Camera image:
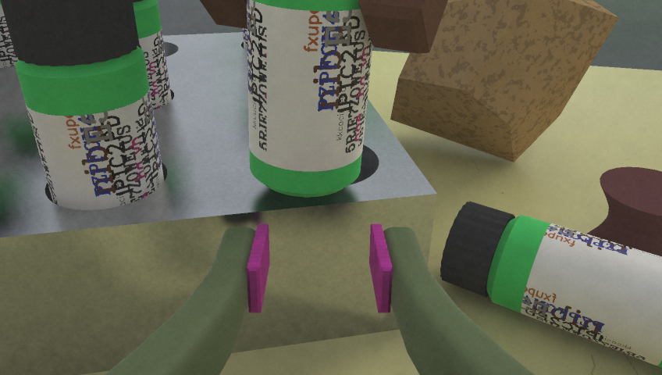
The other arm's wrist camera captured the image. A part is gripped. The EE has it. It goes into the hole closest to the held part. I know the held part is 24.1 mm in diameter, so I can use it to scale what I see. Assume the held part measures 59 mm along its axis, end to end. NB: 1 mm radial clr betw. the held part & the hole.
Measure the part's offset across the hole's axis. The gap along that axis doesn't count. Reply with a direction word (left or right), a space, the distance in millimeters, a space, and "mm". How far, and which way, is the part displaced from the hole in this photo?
left 5 mm
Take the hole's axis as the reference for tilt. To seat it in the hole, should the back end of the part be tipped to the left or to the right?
left
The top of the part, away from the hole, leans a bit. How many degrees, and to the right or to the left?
2.5° to the right
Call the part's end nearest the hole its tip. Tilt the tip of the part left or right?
Right
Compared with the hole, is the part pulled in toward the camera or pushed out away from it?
Pulled in
